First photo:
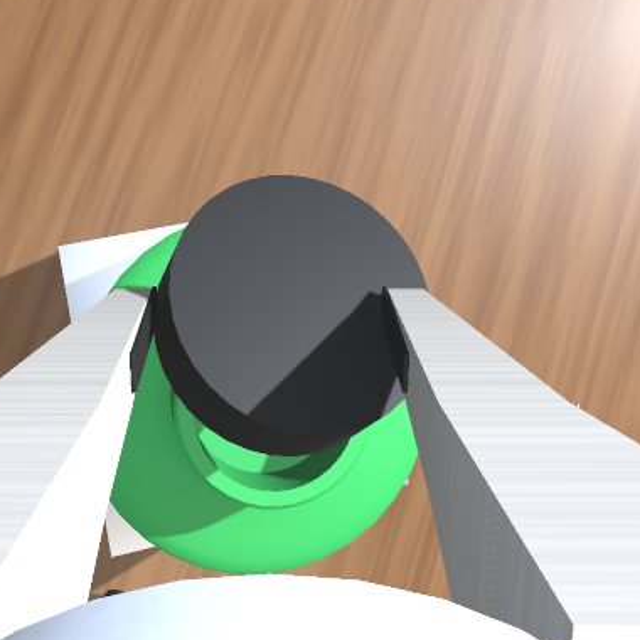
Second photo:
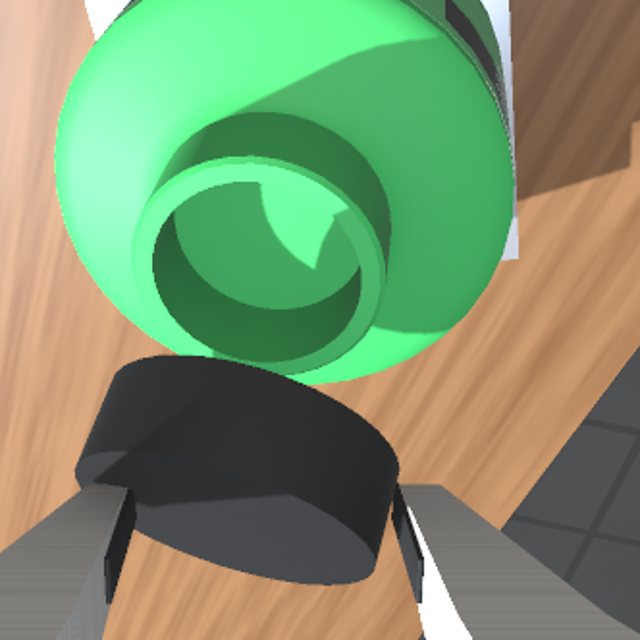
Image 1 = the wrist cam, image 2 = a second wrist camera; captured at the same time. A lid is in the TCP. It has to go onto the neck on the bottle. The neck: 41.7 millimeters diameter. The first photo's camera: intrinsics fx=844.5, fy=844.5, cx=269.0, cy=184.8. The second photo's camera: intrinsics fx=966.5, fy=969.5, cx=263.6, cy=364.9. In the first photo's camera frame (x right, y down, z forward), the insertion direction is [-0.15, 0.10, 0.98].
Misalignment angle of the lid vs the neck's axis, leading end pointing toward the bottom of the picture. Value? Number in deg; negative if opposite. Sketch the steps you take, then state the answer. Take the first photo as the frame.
Leading end at (278, 326)
10 mm back along its center line: (295, 306)
If it were straight, that would be at (288, 330)
The difference has a component of 23.0 px toward the top of the picture
At about 5.8 px/mm, that's 23.0 / 5.8 = 4.0 mm
Its back end leans asin(4.0 / 10) = 24° that way, so its leading end points toward the bottom of the picture
Answer: 24

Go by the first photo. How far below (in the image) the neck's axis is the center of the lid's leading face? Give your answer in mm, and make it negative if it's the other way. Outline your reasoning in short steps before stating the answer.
Leading end at (278, 326), neck at (276, 405)
Gap along the axis ≈ 18.1 mm
Pushed straight on, it lands at (264, 320)
Its miss has a component of 84.9 px toward the top of the picture
Scale that way ≈ 4.95 px/mm
Offset = 84.9 / 4.95 = 17.2 mm
Answer: -17.2

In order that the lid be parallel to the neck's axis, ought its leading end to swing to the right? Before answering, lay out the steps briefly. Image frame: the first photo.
Leading end at (278, 326)
10 mm back along its center line: (295, 306)
If it were straight, that would be at (288, 330)
The difference has a component of 8.6 px to the right
At about 5.65 px/mm, that's 8.6 / 5.65 = 1.5 mm
Its back end leans asin(1.5 / 10) = 9° that way, so its leading end points to the left
Answer: yes
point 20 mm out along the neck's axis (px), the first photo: (293, 422)
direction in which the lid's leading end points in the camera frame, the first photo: [-0.29, 0.48, 0.83]
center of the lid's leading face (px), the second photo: (253, 433)
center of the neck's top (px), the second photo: (255, 277)
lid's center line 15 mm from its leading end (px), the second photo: (223, 522)
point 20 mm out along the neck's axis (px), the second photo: (233, 352)
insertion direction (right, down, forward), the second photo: [0.15, -0.61, 0.78]
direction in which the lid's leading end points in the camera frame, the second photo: [0.29, -0.85, 0.44]
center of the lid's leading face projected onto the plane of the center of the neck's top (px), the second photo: (270, 363)

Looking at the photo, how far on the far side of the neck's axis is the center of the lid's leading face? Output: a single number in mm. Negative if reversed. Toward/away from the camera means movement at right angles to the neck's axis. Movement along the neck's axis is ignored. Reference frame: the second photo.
16.2
